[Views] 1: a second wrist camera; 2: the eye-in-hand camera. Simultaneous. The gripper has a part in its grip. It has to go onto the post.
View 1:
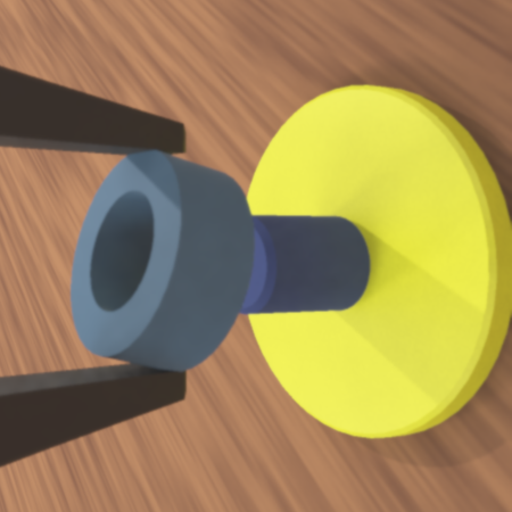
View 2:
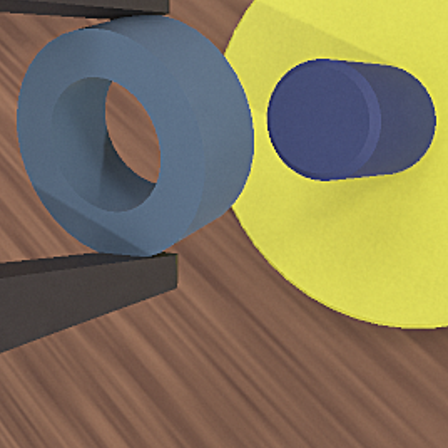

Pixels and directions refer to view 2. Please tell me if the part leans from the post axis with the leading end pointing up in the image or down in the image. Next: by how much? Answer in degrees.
up, 13.7°
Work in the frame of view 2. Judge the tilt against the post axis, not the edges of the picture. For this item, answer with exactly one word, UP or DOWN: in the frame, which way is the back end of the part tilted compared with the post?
DOWN
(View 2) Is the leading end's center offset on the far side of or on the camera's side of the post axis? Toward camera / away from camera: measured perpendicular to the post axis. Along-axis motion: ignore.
far side
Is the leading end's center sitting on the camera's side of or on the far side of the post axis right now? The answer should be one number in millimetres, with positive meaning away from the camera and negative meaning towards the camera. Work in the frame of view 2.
16.8
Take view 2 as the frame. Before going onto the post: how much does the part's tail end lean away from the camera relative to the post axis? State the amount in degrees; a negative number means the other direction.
-0.1
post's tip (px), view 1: (239, 264)
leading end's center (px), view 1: (189, 269)
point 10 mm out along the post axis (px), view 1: (197, 264)
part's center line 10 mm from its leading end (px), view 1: (141, 256)
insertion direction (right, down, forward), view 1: [0.92, 0.02, 0.40]
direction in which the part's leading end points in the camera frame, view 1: [0.89, 0.26, 0.38]
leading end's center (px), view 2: (156, 122)
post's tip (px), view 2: (317, 119)
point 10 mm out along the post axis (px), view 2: (288, 119)
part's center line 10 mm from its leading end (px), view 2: (119, 138)
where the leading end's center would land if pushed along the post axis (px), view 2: (230, 122)
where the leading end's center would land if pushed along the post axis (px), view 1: (293, 267)
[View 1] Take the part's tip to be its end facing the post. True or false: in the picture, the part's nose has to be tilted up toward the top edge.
True
